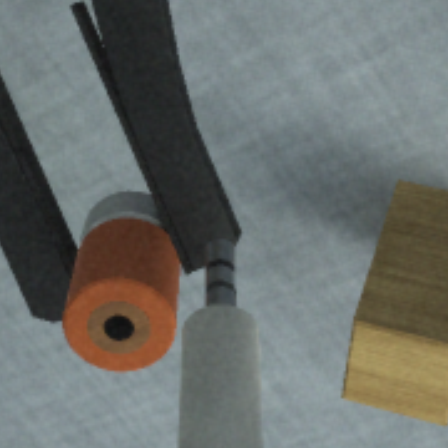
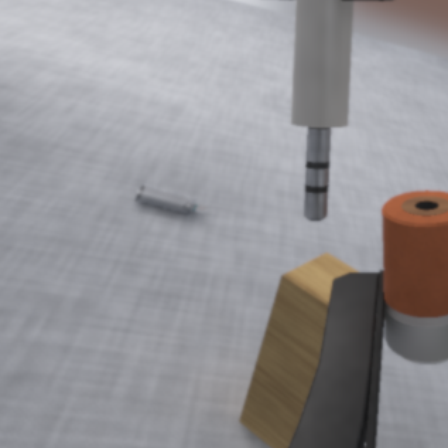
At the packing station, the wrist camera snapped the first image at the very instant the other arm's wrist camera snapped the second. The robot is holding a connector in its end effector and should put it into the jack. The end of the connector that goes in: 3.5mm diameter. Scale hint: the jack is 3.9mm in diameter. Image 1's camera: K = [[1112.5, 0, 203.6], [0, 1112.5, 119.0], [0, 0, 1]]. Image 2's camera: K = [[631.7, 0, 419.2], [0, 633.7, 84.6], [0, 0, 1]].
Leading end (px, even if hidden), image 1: (220, 246)
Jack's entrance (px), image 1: (118, 327)
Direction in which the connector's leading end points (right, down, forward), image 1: [0.01, -0.57, 0.82]
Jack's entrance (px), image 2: (426, 205)
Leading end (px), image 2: (315, 219)
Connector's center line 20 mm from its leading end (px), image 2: (321, 83)
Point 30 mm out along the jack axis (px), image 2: (424, 14)
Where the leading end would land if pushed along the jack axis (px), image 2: (315, 222)
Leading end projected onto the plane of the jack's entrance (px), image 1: (220, 243)

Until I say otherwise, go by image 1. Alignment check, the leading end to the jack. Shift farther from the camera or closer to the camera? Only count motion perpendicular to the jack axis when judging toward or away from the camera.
Farther

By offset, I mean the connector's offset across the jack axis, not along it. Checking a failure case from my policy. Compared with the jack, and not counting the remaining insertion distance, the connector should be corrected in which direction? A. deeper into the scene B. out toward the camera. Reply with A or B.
A

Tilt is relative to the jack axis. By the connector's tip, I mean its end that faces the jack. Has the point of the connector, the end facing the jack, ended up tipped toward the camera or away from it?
Toward the camera

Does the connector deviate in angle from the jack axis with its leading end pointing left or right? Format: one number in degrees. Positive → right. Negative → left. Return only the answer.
-1

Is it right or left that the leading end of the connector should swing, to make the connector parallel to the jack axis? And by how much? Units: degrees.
1 degree right
